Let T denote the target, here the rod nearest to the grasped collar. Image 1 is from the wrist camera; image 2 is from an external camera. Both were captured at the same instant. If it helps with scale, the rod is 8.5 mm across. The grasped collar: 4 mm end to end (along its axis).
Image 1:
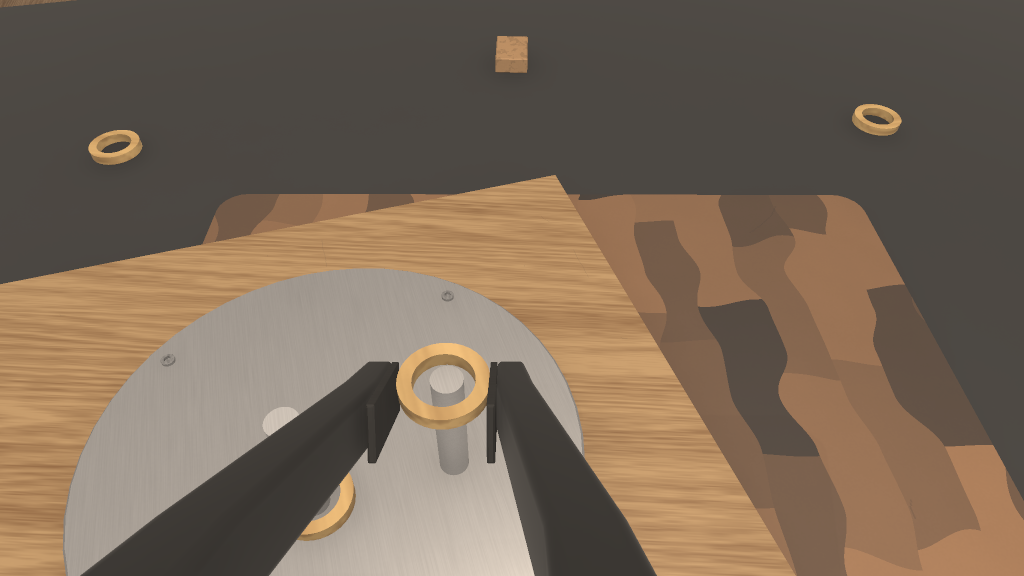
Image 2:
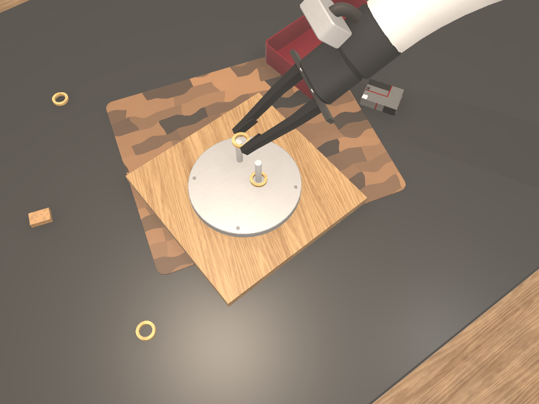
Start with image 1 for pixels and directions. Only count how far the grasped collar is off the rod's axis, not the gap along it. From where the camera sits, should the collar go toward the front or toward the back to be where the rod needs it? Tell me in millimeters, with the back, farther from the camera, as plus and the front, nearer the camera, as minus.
+3.3 mm
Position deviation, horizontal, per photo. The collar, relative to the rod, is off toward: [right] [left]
Left
